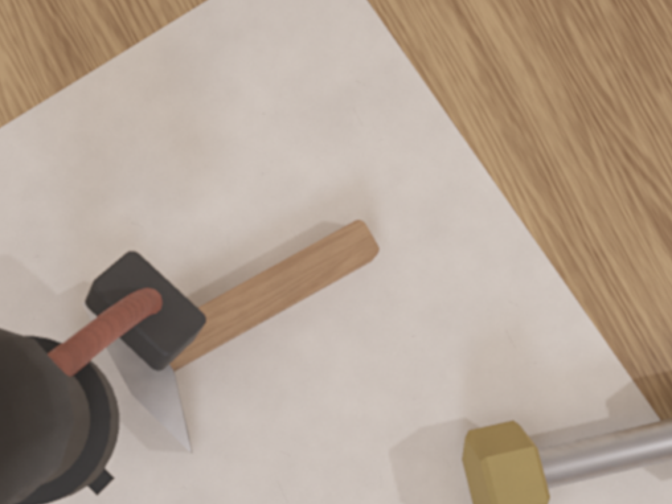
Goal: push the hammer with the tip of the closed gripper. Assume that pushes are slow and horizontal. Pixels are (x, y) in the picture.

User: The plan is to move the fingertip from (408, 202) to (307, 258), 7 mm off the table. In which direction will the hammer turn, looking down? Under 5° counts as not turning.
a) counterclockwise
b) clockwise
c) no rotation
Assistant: c
